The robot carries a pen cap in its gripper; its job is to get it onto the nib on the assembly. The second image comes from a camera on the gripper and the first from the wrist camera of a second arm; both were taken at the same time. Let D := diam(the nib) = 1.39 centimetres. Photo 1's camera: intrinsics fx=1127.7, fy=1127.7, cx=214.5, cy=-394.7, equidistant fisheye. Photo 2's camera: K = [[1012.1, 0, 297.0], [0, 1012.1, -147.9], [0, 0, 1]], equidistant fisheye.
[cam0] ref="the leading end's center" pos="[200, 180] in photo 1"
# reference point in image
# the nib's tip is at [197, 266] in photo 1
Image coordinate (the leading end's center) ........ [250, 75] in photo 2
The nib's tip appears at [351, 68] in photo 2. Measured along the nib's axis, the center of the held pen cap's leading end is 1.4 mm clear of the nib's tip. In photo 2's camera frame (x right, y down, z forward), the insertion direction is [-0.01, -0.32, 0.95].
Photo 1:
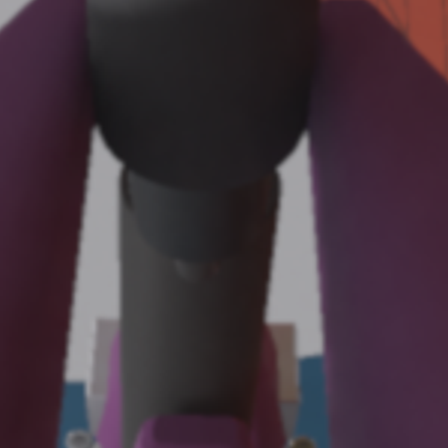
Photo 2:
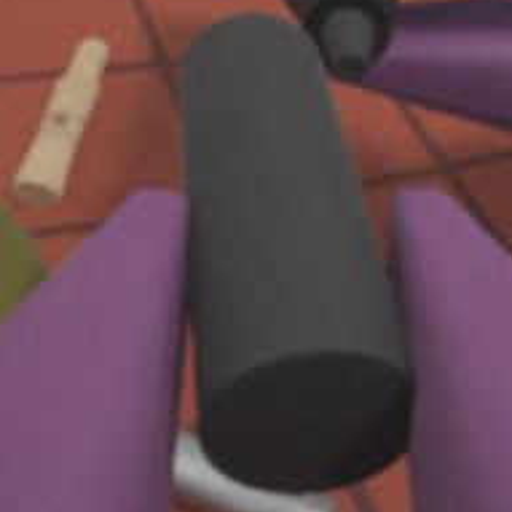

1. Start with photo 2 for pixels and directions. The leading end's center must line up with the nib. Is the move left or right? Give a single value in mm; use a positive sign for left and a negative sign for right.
-12.8
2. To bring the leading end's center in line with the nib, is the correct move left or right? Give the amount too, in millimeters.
Right, 12.8 mm
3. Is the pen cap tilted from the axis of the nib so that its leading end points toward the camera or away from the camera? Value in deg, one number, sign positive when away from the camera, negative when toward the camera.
1
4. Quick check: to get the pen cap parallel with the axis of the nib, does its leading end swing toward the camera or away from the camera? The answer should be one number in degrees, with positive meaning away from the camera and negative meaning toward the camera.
-1
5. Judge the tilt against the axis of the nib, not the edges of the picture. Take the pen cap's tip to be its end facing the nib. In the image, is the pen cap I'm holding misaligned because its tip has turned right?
No
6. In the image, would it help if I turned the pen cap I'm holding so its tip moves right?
Yes
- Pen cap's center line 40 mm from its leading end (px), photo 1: [189, 378]
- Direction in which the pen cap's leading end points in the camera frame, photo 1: [0.05, -0.96, -0.28]
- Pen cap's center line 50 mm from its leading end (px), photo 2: [300, 360]
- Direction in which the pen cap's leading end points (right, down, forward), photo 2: [-0.12, -0.29, 0.95]
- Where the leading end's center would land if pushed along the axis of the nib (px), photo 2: [251, 69]
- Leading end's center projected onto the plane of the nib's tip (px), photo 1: [200, 172]
